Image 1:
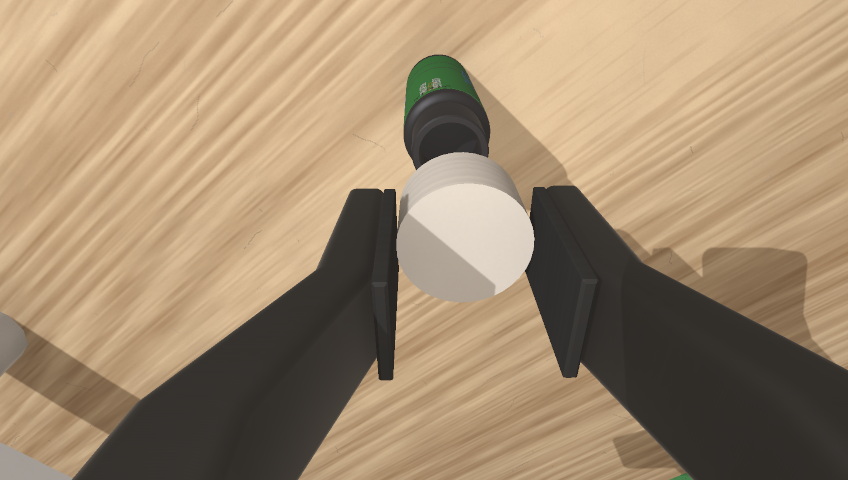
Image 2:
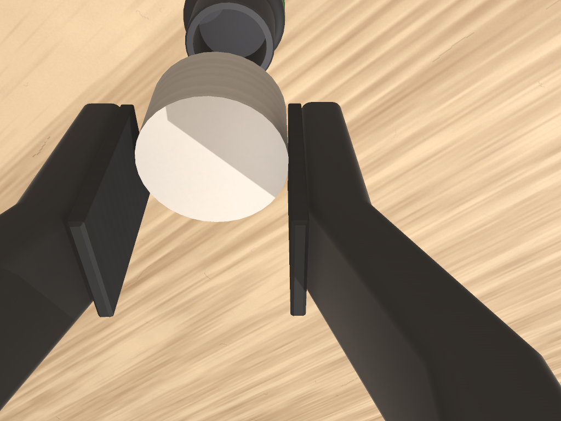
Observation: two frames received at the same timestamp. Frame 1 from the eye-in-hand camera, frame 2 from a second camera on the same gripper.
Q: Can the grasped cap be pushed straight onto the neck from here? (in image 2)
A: Yes. It's lined up and straight, so slide it straight on.
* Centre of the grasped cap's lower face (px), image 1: (458, 208)
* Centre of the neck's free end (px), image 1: (450, 153)
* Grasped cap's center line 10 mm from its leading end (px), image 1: (462, 229)
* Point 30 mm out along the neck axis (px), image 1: (458, 196)
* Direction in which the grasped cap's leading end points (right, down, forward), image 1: [0.01, -0.50, 0.87]
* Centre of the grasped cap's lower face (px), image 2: (219, 115)
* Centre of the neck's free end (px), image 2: (229, 46)
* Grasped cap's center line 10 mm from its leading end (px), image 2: (215, 141)
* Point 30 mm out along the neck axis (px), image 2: (220, 102)
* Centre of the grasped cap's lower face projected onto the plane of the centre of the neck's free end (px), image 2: (231, 45)
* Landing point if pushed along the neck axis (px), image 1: (449, 154)

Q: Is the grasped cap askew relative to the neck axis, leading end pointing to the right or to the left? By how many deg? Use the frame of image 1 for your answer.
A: 1° right
